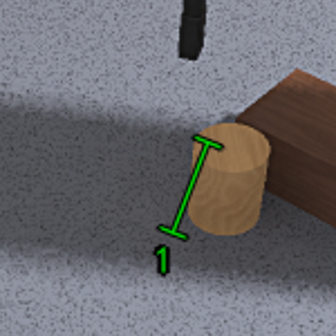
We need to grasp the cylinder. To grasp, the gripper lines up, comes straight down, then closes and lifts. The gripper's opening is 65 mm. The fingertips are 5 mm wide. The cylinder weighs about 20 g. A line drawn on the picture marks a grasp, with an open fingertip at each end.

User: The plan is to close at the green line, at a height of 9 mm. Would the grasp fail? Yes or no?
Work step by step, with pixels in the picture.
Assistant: Open fingertips: [172, 232] and [207, 142]
Way in: clear.
The fingers overlap it by 30 mm from their tips.
They only catch its edge, so the first finger pushes it aside.
Answer: Yes
